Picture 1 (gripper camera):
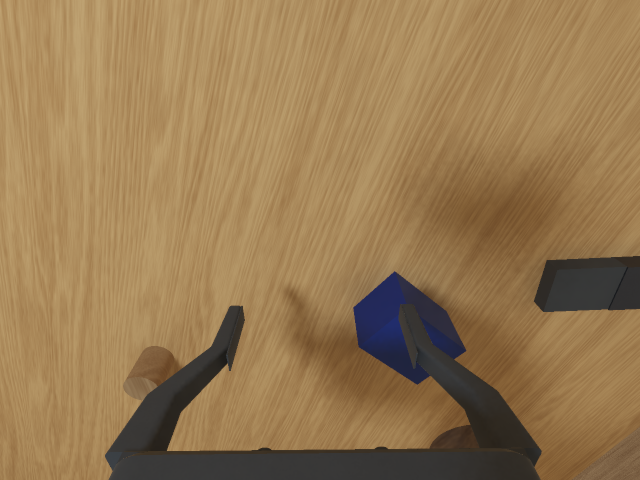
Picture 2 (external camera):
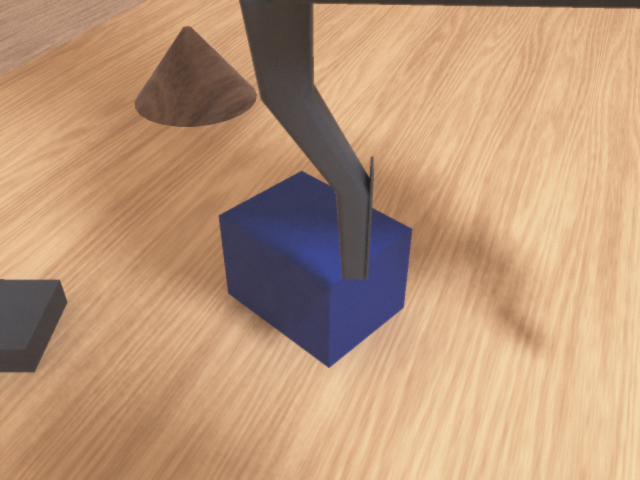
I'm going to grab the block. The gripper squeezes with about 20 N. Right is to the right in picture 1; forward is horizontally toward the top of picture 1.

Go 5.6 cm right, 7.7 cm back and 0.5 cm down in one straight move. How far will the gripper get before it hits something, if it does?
All the way
